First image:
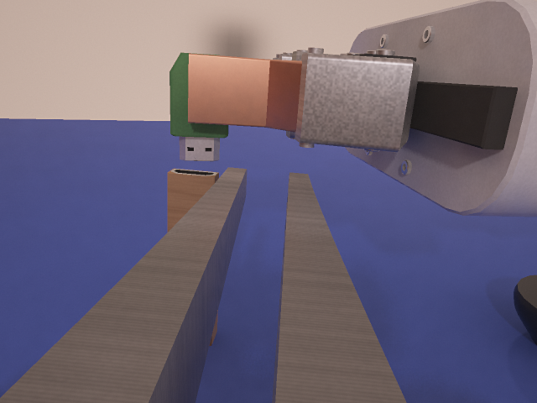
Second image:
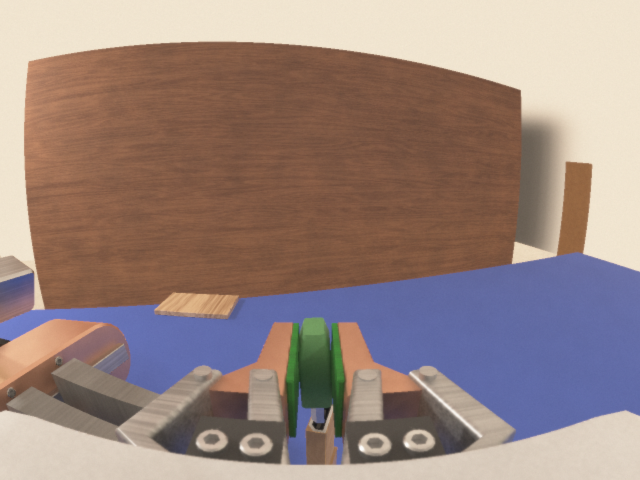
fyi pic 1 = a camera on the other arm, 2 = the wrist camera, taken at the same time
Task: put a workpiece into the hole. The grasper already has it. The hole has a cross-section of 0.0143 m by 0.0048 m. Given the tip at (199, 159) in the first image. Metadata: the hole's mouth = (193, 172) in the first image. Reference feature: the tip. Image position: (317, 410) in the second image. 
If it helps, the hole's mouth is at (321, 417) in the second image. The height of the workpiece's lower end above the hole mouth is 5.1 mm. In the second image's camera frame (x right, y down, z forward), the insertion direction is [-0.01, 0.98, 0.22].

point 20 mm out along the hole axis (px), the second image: (321, 375)

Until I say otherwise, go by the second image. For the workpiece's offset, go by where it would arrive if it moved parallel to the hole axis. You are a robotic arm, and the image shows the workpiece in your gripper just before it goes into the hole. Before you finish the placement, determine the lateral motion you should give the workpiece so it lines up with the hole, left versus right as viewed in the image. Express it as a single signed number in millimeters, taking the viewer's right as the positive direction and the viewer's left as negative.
+1.3 mm

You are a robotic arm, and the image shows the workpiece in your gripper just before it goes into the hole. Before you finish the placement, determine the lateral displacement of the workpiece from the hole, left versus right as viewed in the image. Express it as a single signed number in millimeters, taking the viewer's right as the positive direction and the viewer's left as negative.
-1.3 mm
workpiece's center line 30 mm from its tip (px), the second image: (314, 341)
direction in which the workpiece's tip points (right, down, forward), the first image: [-0.06, 0.94, 0.33]
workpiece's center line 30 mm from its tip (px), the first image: (200, 71)
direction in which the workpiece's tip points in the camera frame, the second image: [0.03, 0.98, 0.21]

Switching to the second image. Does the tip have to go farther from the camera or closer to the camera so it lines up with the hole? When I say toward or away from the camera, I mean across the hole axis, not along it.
farther
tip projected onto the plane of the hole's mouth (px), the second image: (317, 420)

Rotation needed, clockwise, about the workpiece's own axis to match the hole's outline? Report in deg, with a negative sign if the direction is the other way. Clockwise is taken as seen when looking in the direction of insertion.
+14

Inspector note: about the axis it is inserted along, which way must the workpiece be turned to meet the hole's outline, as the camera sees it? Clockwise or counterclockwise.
clockwise
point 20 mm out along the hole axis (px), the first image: (194, 116)
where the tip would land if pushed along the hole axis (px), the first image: (199, 173)

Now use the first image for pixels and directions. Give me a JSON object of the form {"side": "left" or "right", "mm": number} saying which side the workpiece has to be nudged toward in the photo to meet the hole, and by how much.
{"side": "left", "mm": 2.0}
